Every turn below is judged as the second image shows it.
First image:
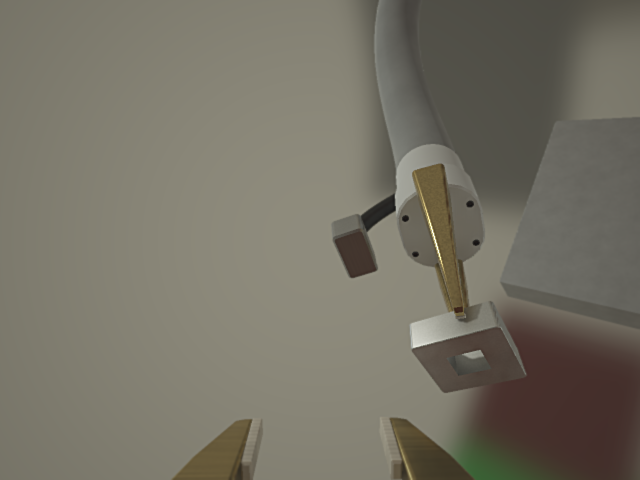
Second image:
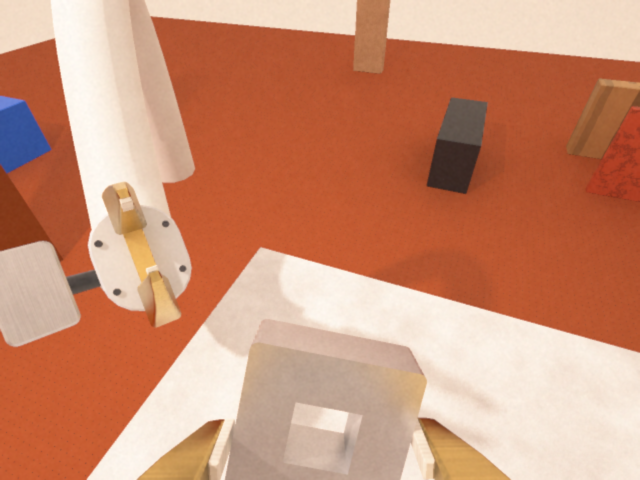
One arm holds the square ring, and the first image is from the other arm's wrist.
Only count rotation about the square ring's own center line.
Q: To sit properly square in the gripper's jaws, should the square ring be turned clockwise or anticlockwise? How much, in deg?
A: anticlockwise, 12°

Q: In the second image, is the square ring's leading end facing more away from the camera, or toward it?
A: away
